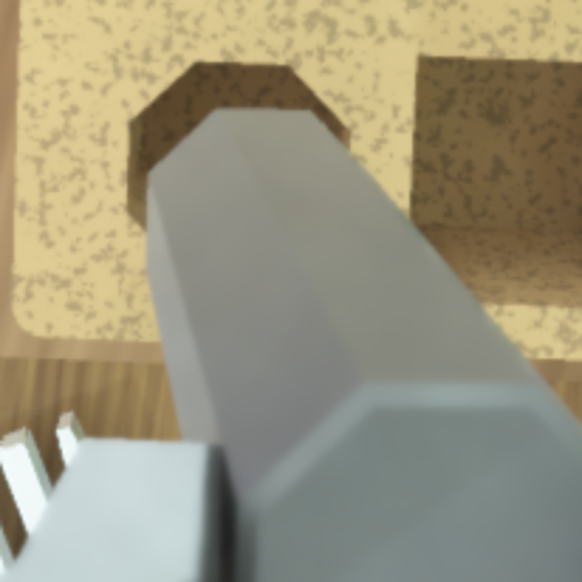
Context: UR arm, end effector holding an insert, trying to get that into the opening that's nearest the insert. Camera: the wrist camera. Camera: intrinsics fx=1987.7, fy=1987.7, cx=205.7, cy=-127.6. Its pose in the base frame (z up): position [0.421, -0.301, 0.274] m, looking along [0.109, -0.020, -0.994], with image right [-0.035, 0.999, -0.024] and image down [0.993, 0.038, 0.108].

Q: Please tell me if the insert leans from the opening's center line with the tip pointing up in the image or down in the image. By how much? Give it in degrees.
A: down, 4 degrees
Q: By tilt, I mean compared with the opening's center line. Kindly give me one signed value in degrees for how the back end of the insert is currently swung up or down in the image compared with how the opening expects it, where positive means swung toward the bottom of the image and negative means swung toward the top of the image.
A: -4°
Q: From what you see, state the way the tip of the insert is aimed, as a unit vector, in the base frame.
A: [0.07, -0.10, -0.99]
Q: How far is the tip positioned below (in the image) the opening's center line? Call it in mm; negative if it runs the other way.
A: -0.2
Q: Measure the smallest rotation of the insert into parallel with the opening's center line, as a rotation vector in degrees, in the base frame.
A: [6, 4, 0]
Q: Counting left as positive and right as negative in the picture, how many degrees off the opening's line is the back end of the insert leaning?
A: -6°
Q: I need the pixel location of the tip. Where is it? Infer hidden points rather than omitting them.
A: (258, 219)
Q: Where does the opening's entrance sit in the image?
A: (238, 171)
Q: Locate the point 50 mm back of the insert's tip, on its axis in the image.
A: (314, 332)
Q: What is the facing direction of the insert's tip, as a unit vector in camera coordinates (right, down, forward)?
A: [-0.08, -0.04, 1.00]
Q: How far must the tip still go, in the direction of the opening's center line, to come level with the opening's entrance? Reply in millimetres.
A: Hard to tell when looking along the axis: about 11 to 39 mm. A look from the side would settle it.
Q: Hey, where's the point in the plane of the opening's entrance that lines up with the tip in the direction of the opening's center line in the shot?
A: (258, 170)
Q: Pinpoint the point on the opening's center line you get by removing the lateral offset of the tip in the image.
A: (236, 220)
